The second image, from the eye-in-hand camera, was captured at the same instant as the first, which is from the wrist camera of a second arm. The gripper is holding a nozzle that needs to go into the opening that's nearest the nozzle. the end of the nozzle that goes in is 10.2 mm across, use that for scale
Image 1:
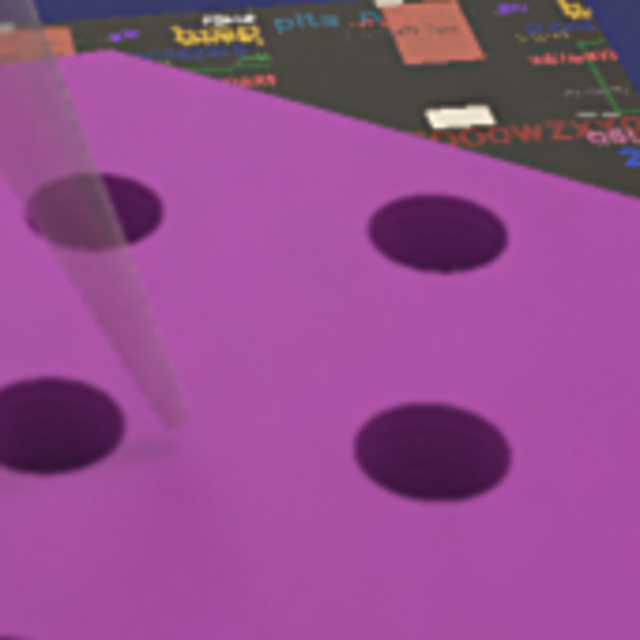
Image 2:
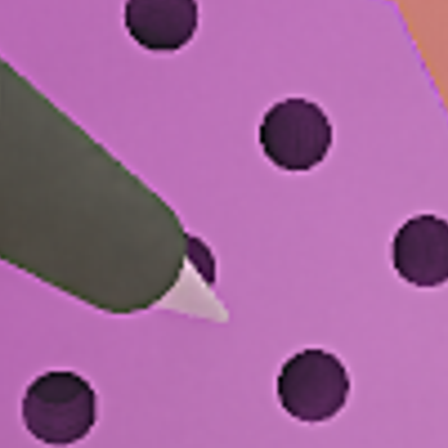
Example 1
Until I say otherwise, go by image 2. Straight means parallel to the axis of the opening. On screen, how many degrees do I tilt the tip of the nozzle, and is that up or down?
11°, up
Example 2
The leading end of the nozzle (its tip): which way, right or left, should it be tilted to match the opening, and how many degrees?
Left, 19°
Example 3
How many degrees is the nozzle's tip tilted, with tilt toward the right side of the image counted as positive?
19°
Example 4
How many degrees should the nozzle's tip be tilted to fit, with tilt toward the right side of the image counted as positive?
-19°
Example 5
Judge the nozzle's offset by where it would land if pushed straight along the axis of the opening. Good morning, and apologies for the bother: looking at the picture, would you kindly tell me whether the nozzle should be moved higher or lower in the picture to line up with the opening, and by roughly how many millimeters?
Higher, by 7.0 mm
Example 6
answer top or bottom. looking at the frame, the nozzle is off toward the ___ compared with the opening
bottom
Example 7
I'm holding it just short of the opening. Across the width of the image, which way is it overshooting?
To the right.
